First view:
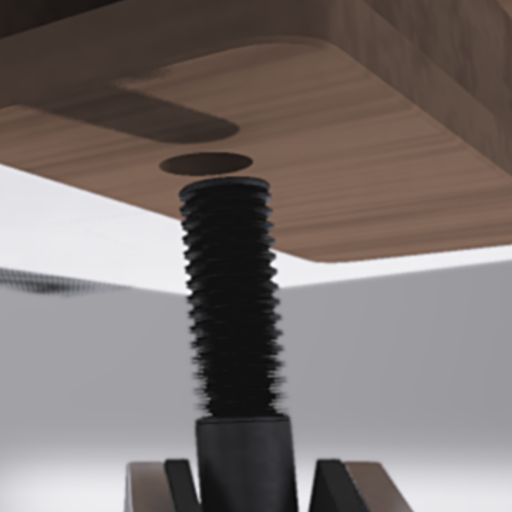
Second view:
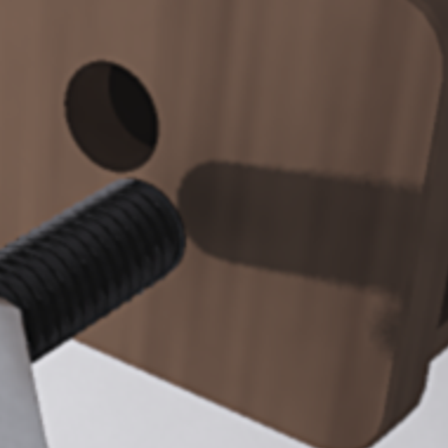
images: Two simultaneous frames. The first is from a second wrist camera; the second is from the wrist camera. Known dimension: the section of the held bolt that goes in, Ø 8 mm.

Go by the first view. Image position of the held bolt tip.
(224, 187)
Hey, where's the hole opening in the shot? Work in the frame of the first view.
(205, 164)
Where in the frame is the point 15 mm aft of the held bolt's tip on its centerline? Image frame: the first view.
(237, 363)
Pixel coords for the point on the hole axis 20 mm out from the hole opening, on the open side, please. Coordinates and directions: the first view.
(213, 378)
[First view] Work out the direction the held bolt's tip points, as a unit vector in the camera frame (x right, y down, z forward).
[-0.03, -0.98, 0.21]
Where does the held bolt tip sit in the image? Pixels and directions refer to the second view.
(143, 226)
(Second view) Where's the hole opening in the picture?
(110, 117)
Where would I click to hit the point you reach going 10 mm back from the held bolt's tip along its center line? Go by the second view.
(56, 280)
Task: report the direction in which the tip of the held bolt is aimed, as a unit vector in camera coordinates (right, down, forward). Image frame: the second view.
[0.69, -0.41, 0.60]
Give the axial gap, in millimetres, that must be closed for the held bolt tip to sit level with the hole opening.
4.3 mm
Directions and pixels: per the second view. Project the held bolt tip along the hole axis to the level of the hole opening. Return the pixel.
(177, 206)
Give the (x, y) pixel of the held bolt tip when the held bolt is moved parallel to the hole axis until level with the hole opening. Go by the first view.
(222, 139)
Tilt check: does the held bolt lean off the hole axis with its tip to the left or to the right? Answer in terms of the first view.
left
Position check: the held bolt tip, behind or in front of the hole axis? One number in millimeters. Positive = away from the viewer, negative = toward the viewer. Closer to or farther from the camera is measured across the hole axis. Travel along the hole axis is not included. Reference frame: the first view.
-8.2
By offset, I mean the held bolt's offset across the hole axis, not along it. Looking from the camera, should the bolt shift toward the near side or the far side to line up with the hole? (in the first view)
Far side
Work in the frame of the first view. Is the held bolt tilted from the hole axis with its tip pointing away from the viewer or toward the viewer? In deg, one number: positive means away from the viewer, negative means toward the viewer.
0
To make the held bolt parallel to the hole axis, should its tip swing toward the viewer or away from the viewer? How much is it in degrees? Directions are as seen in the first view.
0°
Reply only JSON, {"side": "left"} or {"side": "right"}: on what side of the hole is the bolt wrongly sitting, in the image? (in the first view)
{"side": "right"}
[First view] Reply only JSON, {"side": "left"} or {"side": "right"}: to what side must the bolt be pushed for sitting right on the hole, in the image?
{"side": "left"}
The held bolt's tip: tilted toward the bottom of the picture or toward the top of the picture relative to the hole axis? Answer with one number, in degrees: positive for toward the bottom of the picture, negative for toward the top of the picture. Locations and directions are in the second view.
-1
